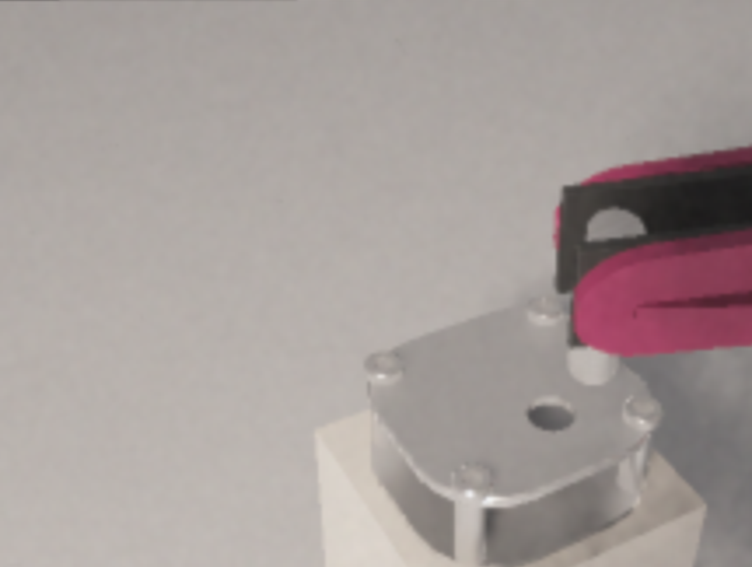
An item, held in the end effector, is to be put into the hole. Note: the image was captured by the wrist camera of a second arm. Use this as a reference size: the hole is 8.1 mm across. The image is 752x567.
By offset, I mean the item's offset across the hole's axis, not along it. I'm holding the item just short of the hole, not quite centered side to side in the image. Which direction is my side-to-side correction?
Leftward.

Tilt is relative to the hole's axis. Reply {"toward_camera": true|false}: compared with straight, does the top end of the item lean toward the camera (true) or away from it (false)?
{"toward_camera": true}

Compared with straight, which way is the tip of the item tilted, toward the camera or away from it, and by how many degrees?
Away from the camera, 17°

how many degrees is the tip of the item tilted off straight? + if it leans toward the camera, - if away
-17°
